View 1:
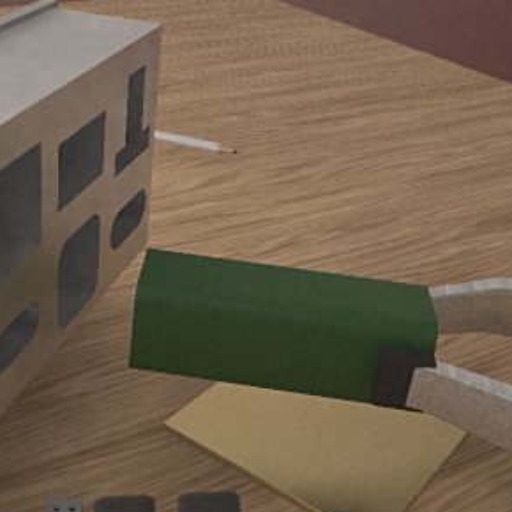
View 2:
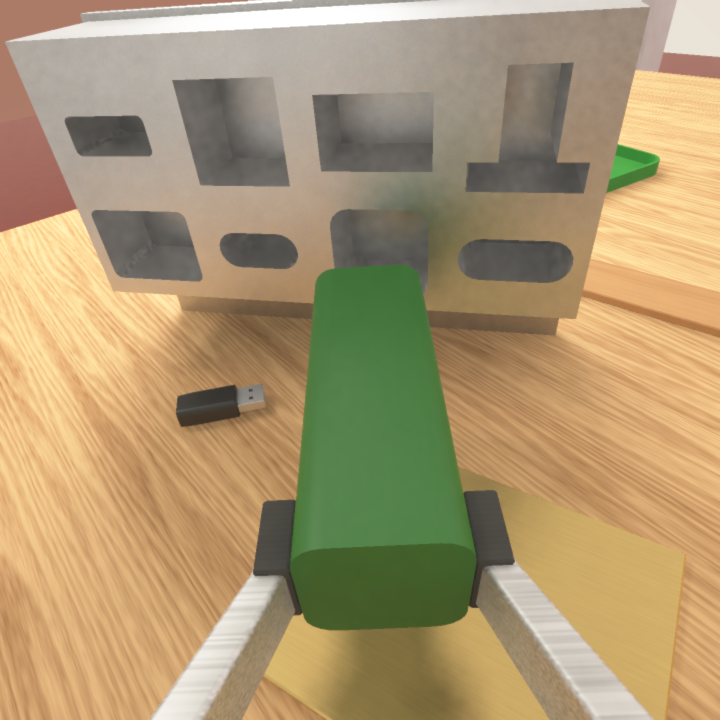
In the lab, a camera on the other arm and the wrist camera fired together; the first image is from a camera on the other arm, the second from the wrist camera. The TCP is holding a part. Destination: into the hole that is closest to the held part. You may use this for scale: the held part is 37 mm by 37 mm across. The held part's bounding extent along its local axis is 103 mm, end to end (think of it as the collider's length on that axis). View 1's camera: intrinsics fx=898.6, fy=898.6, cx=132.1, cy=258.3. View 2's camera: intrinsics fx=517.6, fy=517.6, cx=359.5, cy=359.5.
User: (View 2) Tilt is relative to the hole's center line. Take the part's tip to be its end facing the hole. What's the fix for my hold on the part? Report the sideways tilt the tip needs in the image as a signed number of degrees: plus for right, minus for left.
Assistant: 13°
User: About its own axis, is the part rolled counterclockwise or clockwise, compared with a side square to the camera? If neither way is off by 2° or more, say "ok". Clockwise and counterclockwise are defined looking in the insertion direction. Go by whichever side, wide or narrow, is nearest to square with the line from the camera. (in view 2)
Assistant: ok
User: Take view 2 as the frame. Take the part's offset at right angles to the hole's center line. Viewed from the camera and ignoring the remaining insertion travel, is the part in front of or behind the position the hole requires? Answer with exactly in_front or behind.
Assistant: behind
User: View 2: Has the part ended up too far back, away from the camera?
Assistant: Yes
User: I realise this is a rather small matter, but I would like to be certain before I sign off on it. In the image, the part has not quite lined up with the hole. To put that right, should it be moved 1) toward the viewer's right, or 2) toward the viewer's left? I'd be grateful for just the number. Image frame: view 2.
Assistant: 2
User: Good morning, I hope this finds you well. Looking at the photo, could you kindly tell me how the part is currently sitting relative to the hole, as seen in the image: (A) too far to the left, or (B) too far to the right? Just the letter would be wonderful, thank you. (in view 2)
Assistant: B
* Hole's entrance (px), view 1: [79, 271]
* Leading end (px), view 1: [138, 307]
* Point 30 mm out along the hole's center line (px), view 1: [154, 289]
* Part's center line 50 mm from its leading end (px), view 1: [273, 326]
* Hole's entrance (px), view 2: [379, 256]
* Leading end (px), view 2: [369, 311]
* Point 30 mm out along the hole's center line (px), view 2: [364, 297]
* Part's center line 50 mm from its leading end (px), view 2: [374, 410]
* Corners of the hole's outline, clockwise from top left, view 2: [327, 208], [429, 210], [427, 299], [337, 294]
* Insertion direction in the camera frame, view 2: [0.21, -0.63, 0.75]
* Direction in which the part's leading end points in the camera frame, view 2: [-0.02, -0.65, 0.76]
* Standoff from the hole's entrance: 24.5 mm
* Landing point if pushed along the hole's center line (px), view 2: [381, 276]
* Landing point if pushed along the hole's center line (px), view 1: [78, 291]
